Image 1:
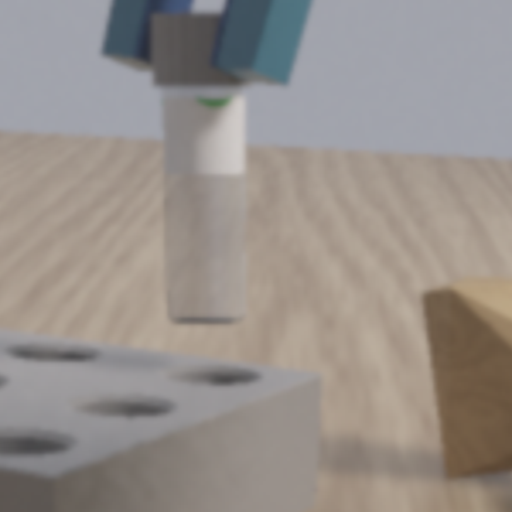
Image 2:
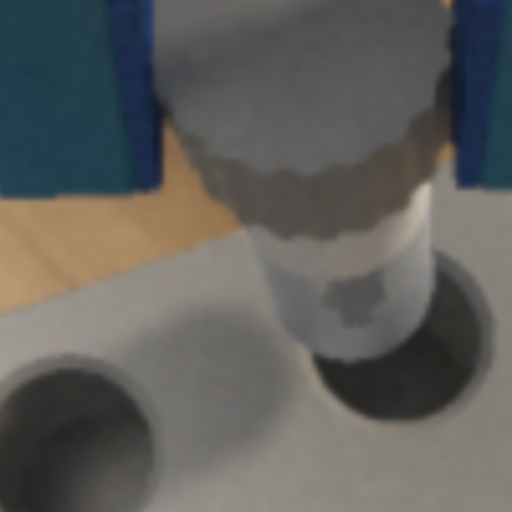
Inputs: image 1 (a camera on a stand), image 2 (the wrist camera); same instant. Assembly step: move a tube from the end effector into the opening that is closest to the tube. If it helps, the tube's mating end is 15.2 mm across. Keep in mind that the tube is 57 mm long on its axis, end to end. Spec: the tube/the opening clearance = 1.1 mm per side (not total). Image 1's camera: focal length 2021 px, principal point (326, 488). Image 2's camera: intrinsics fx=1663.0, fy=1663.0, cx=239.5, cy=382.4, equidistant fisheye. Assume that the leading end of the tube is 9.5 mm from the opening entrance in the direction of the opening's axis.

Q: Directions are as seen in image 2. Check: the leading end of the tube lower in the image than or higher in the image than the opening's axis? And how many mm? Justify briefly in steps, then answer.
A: Tip at (351, 284), opening at (396, 335)
Gap along the axis ≈ 9.5 mm
Pushed straight in, it lands at (349, 310)
Its miss has a component of 26.0 px toward the top of the picture
Scale that way ≈ 9.76 px/mm
Offset = 26.0 / 9.76 = 2.7 mm
Final answer: higher, 2.7 mm
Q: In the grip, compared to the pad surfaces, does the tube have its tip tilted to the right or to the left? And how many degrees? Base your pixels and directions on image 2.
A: right, 4°
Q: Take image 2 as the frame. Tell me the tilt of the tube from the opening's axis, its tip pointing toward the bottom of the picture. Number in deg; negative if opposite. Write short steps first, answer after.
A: Tip at (351, 284)
50 mm back along its center line: (308, 77)
If it were straight, that would be at (366, 74)
The difference has a component of 1.4 px toward the bottom of the picture
At about 14.03 px/mm, that's 1.4 / 14.03 = 0.1 mm
Its top leans asin(0.1 / 50) = 0° that way
Final answer: 0
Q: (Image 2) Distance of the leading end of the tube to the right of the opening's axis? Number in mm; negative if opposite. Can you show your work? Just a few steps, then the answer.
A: Tip at (351, 284), opening at (396, 335)
Gap along the axis ≈ 9.5 mm
Pushed straight in, it lands at (349, 310)
Its miss has a component of 46.0 px to the left
Scale that way ≈ 10.06 px/mm
Offset = 46.0 / 10.06 = 4.6 mm
Final answer: -4.6
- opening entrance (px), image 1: (210, 374)
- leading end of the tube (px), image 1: (206, 320)
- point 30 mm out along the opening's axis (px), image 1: (217, 217)
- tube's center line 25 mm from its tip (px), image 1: (204, 189)
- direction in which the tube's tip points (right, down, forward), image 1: [0.00, 0.98, 0.20]
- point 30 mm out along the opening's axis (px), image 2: (413, 246)
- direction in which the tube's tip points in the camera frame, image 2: [0.12, 0.21, 0.97]
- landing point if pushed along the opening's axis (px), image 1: (204, 369)
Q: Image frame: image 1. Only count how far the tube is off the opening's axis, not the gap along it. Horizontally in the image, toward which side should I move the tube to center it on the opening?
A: The right.
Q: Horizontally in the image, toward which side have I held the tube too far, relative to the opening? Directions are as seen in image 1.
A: The left.
